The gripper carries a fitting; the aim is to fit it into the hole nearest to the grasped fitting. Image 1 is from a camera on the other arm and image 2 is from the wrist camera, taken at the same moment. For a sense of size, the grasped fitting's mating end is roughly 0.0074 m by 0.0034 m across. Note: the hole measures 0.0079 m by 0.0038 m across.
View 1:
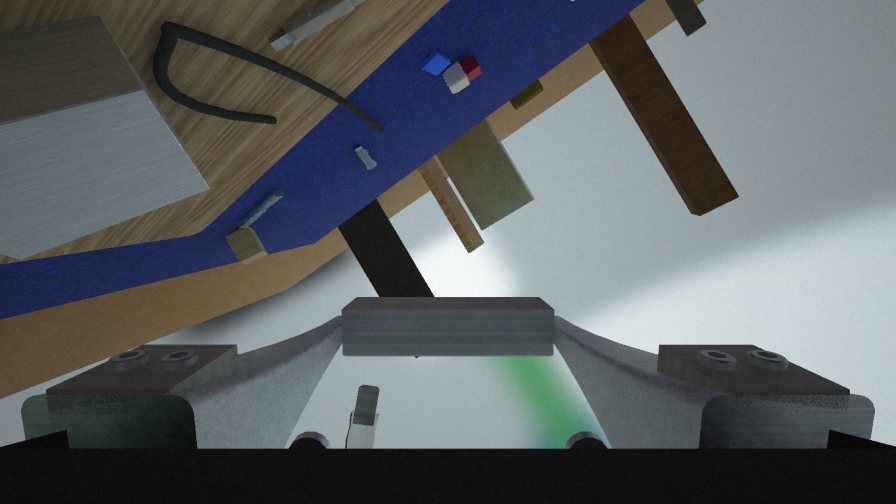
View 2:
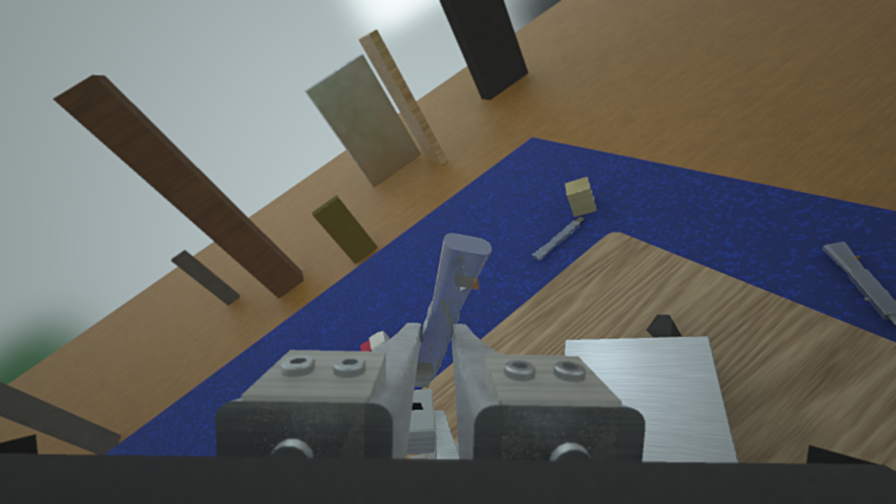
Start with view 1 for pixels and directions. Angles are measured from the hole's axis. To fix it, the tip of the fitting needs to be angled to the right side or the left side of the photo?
It needs to be angled to the left side.
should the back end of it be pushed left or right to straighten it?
right
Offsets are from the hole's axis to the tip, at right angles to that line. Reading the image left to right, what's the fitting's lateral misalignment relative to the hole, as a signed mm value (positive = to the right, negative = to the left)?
-2.0 mm
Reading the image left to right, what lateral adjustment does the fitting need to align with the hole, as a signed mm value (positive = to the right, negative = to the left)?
+2.0 mm
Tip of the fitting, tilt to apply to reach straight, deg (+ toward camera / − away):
9°
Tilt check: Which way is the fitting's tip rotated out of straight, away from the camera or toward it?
The tip is rotated 9° away from the camera.
